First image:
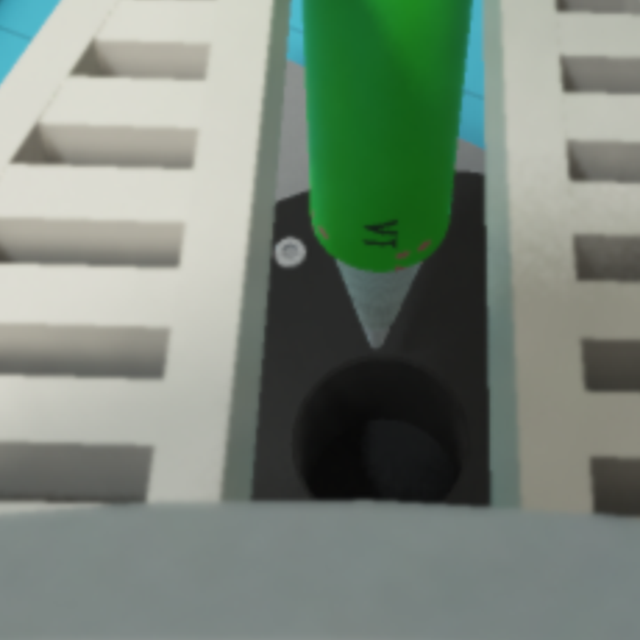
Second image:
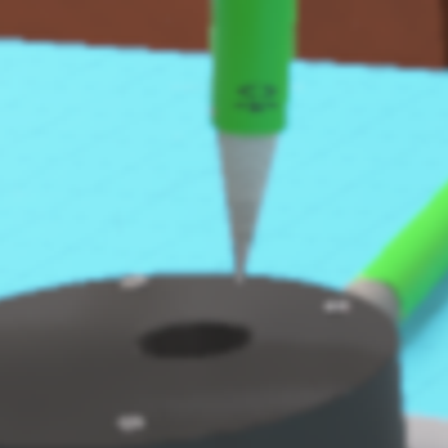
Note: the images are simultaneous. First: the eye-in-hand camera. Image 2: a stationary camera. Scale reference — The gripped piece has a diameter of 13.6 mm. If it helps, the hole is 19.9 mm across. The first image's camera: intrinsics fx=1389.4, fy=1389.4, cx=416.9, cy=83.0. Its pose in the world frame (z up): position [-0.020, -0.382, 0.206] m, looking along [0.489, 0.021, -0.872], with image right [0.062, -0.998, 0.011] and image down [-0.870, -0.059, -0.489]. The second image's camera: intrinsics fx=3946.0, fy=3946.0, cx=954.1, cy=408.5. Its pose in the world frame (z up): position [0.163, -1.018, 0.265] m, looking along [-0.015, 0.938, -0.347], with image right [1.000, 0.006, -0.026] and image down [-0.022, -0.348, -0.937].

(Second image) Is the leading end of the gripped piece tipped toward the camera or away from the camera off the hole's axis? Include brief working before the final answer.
If it were straight, the gripped piece would be seen about 72° from end-on
It's seen about 70° from end-on
Its tail end leans 72 - 70 = 2° toward the camera, so its leading end points away from the camera
=> away
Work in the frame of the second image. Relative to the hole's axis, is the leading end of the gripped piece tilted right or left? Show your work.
Leading end at (239, 280)
30 mm back along its center line: (248, 114)
If it were straight, that would be at (224, 112)
The difference has a component of 24.1 px right
At about 6.01 px/mm, that's 24.1 / 6.01 = 4.0 mm
Its tail end leans asin(4.0 / 30) = 8° that way, so its leading end points left
=> left
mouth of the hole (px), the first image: (380, 440)
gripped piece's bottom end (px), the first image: (376, 343)
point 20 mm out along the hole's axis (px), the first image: (378, 389)
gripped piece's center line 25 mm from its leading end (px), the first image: (379, 228)
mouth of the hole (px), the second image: (195, 338)
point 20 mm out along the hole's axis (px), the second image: (184, 228)
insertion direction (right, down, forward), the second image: [0.03, 0.94, 0.35]
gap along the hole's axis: 10.0 mm
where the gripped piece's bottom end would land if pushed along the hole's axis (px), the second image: (245, 335)
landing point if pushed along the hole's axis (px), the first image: (377, 370)
